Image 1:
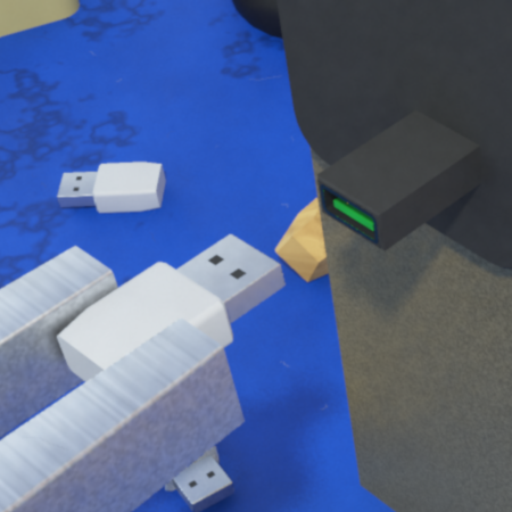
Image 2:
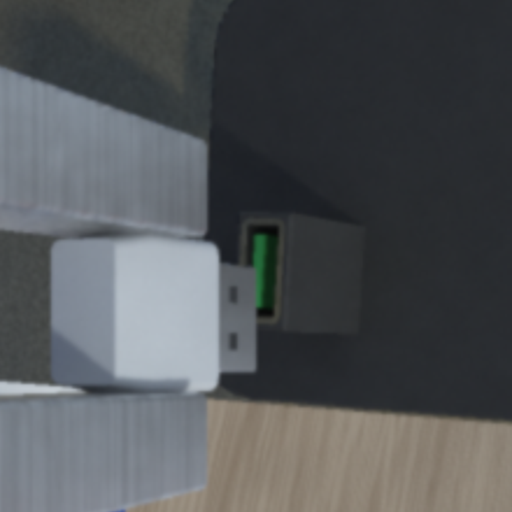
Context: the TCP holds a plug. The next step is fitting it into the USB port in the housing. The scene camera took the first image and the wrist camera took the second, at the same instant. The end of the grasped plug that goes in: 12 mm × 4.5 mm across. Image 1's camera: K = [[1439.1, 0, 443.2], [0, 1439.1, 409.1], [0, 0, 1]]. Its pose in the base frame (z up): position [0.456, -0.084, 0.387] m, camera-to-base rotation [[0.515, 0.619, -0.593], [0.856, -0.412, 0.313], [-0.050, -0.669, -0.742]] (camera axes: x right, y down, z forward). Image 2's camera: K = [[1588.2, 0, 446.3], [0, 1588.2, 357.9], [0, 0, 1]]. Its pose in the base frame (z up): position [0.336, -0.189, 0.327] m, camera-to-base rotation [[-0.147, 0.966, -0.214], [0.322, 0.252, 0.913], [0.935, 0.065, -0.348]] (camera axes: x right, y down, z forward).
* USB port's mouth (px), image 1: [349, 213]
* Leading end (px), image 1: [258, 259]
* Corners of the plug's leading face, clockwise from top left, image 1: [230, 232], [281, 263], [286, 285], [236, 255]
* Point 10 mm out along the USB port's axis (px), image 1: [305, 243]
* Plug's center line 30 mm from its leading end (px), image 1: [101, 365]
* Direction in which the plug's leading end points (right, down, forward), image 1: [0.70, -0.56, 0.45]
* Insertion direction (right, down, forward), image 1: [0.70, -0.56, 0.45]
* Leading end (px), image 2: [239, 319]
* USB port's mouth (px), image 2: [261, 270]
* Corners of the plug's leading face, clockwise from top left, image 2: [222, 268], [256, 267], [256, 371], [222, 371]
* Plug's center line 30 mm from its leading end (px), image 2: [94, 312]
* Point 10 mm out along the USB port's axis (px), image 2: [224, 267]
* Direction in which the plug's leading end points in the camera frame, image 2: [0.35, 0.00, 0.94]
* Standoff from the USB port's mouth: 23.9 mm
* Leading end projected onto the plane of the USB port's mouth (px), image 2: [325, 323]
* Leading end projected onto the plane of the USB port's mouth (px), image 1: [370, 183]
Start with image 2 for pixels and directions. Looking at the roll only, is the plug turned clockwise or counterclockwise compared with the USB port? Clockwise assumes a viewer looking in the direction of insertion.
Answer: Counterclockwise
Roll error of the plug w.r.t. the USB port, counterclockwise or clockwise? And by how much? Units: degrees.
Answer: Counterclockwise, 3.7 deg
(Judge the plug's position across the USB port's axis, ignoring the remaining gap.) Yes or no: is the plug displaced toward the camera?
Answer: Yes
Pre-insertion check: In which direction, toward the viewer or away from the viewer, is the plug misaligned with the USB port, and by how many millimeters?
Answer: Toward the viewer, 9.9 mm
